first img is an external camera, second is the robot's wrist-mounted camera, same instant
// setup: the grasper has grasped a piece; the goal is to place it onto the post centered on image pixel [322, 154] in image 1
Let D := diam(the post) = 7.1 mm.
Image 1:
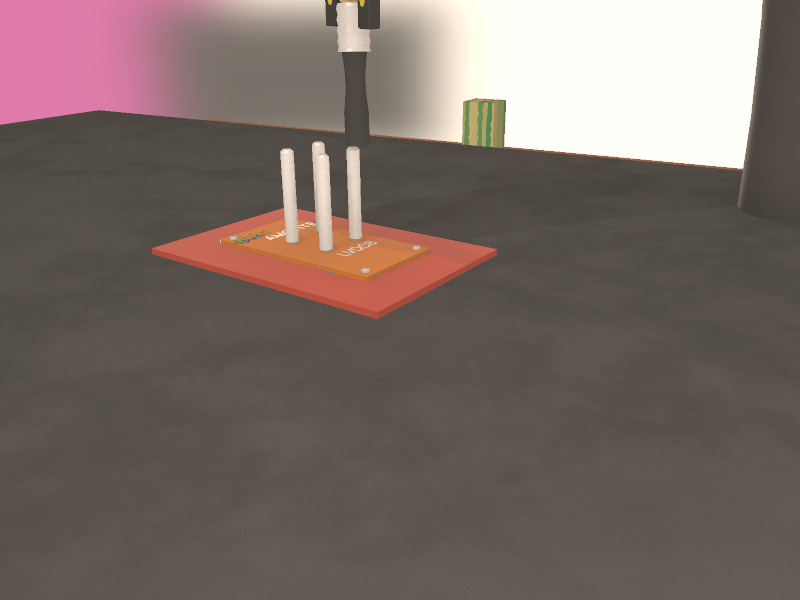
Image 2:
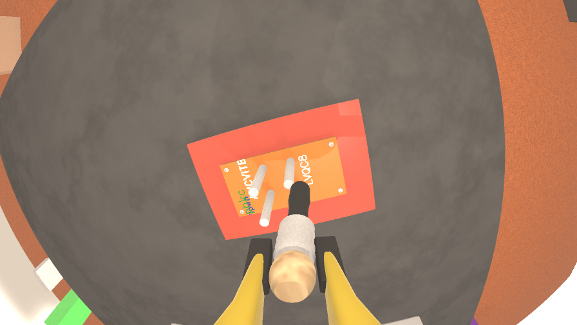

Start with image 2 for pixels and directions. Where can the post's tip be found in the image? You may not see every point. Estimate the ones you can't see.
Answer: (297, 217)
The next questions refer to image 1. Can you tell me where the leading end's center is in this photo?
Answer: (357, 145)
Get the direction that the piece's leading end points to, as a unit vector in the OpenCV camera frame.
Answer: [0.02, 0.95, 0.32]
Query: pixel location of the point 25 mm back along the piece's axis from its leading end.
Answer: (355, 96)
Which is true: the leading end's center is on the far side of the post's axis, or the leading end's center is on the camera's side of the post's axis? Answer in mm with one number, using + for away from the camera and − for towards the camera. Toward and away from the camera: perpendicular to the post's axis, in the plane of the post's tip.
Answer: 11.8
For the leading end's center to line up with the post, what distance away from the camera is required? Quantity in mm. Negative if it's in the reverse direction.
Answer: -11.8
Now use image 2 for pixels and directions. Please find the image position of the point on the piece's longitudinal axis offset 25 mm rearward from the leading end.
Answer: (298, 207)
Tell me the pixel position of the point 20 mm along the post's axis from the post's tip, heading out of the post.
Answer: (298, 233)
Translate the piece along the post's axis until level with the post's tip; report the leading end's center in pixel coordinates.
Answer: (300, 188)
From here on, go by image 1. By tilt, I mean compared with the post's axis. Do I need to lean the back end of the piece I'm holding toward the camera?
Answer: Yes.
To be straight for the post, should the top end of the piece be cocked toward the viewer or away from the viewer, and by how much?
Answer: Toward the viewer, 3°
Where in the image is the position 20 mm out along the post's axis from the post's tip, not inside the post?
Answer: (320, 114)
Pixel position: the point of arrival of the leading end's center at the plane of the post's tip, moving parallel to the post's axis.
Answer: (357, 149)
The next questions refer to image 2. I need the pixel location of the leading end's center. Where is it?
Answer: (300, 190)
